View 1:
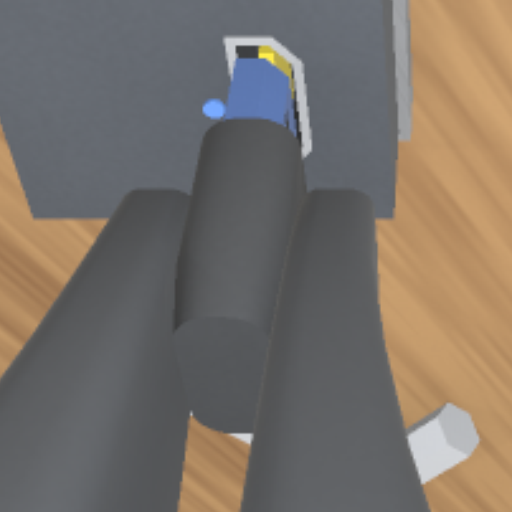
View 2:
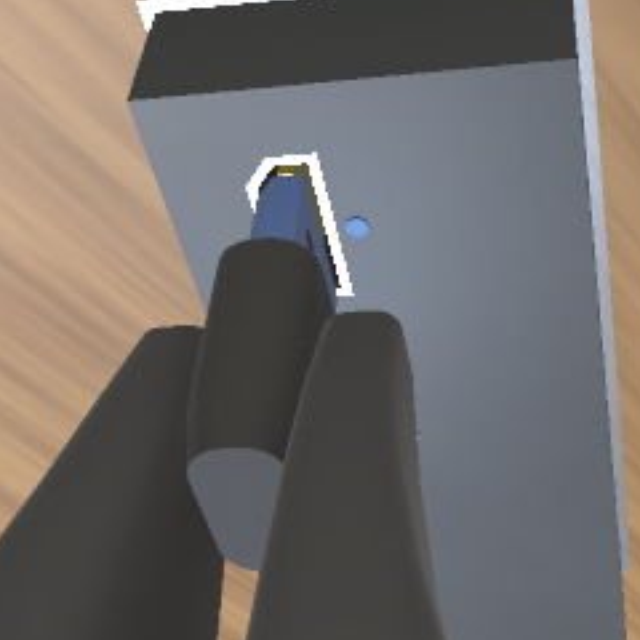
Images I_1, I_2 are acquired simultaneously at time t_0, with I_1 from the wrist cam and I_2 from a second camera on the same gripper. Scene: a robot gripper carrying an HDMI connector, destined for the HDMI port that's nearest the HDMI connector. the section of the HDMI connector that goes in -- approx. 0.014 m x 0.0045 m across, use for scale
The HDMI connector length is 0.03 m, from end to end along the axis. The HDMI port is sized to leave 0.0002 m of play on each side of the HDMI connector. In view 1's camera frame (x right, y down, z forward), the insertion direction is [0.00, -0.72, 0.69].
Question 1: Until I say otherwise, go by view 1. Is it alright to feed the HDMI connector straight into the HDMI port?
Yes. It's lined up and straight, so push it straight in.
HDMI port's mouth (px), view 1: (271, 107)
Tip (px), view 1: (270, 117)
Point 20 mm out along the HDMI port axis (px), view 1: (246, 269)
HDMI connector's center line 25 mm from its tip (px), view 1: (236, 330)
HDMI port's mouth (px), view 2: (298, 230)
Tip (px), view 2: (296, 238)
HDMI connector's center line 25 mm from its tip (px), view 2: (261, 462)
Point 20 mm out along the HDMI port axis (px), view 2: (271, 400)
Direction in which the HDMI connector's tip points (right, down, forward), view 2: [0.00, -0.72, 0.69]
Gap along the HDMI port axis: 1.2 mm
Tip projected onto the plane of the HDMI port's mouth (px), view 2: (297, 228)
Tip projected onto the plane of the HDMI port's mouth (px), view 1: (271, 108)
